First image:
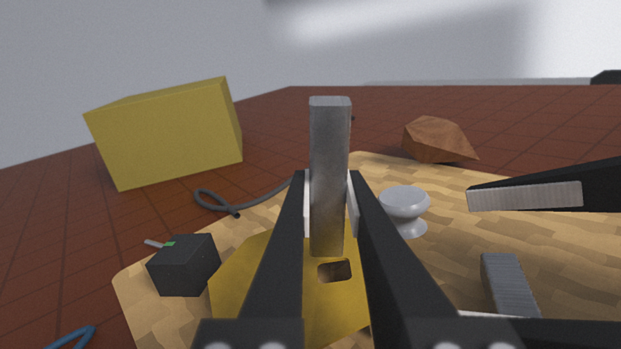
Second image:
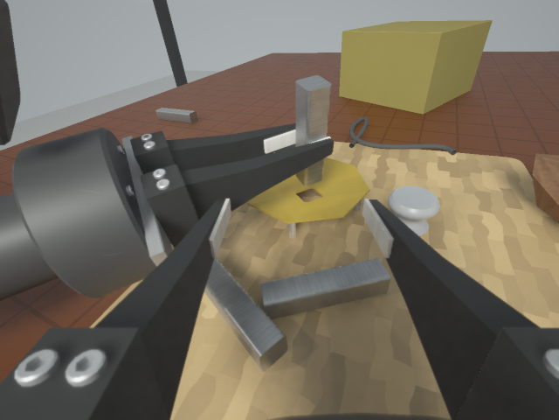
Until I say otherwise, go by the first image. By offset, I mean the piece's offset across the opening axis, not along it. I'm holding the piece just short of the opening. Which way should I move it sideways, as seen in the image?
Right.

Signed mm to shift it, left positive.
-1.4 mm

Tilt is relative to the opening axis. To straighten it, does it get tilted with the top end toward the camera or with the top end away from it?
Top away

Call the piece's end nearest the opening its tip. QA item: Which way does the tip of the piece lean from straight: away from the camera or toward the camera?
The tip leans 4° away from the camera.

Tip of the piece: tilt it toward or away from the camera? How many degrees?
Toward, 4°

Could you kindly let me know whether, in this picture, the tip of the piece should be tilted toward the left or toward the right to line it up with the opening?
The tip should be tilted toward the right.

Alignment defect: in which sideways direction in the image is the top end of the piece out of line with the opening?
Right

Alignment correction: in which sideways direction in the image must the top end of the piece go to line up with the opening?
Left
